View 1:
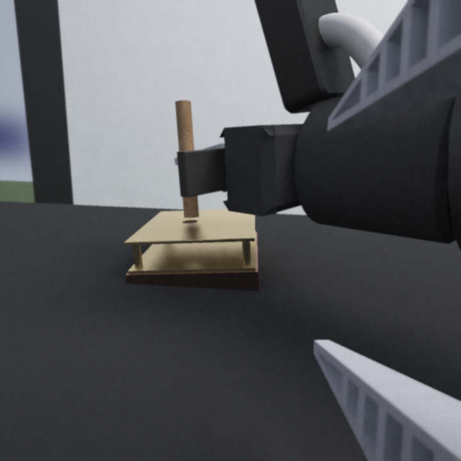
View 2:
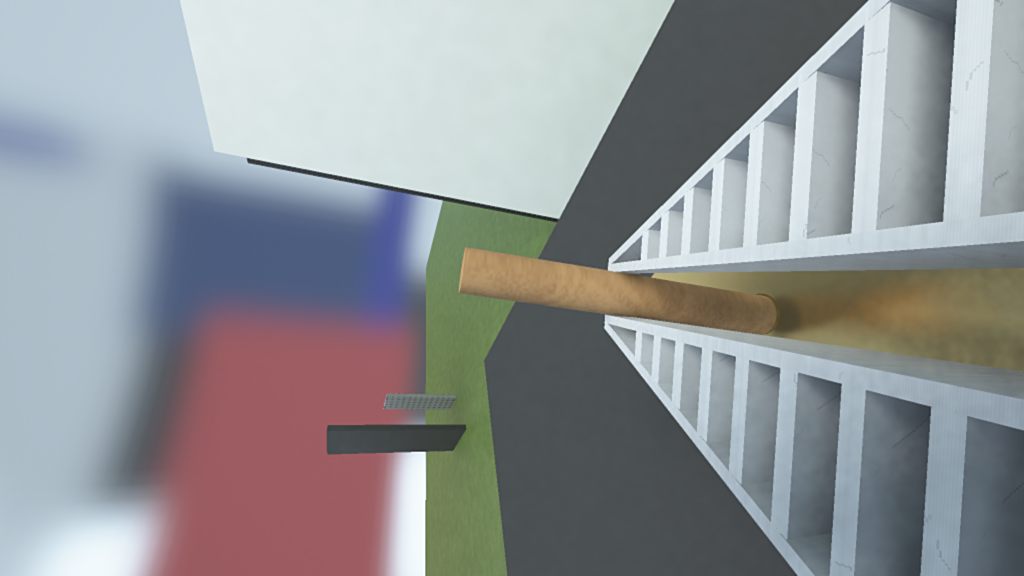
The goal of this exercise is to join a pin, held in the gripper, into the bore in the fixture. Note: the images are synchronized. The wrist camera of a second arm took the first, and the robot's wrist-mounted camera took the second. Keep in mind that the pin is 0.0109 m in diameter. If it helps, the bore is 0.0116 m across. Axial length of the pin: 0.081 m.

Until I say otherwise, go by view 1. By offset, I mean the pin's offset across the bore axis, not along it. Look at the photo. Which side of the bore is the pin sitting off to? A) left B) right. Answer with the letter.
B

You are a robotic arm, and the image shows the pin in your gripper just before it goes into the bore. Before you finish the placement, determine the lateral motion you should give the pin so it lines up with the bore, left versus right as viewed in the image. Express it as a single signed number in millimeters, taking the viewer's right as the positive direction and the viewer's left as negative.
-1.5 mm

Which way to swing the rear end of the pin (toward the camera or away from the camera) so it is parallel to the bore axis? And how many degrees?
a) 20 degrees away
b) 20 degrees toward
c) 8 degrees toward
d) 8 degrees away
c

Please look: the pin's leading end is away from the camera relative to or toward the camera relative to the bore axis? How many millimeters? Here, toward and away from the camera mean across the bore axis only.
2.5 mm toward

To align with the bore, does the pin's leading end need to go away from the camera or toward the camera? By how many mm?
2.5 mm away
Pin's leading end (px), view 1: (191, 217)
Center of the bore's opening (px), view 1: (189, 221)
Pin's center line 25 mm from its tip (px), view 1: (189, 182)
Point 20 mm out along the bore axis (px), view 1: (187, 194)
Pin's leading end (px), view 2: (759, 315)
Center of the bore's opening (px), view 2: (760, 314)
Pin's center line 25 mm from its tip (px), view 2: (676, 302)
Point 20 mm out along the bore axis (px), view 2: (701, 310)
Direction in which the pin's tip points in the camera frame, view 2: [0.97, 0.14, 0.18]
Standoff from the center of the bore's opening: 3.7 mm
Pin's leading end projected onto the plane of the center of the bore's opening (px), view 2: (769, 316)
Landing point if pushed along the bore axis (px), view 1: (192, 222)

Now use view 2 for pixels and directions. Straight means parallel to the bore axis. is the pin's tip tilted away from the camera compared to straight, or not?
no

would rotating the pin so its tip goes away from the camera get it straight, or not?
yes
